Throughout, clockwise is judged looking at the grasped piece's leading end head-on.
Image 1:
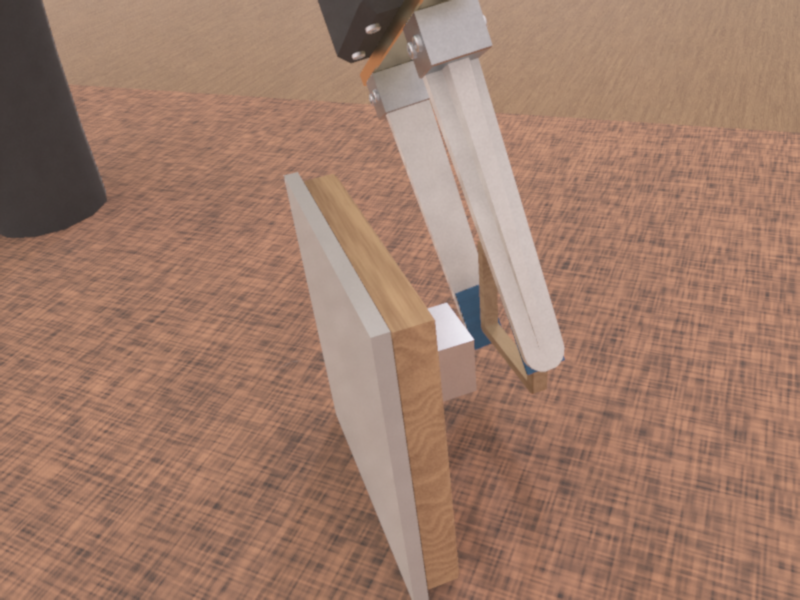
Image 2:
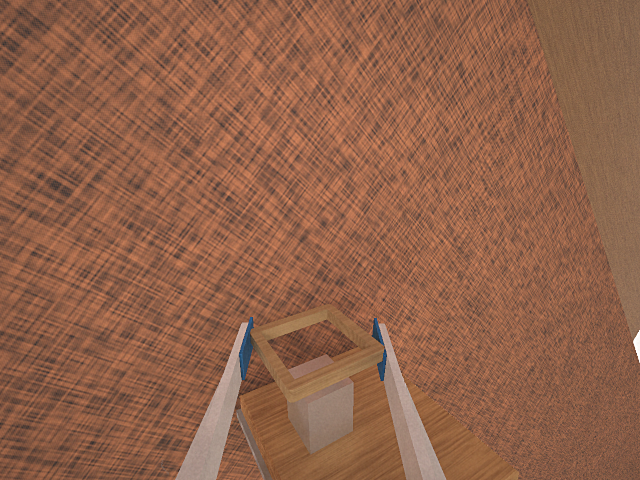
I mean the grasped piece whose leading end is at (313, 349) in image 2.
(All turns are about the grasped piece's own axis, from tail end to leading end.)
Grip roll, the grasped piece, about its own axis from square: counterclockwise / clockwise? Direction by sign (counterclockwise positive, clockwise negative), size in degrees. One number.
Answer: -30
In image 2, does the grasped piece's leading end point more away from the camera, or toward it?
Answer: Away
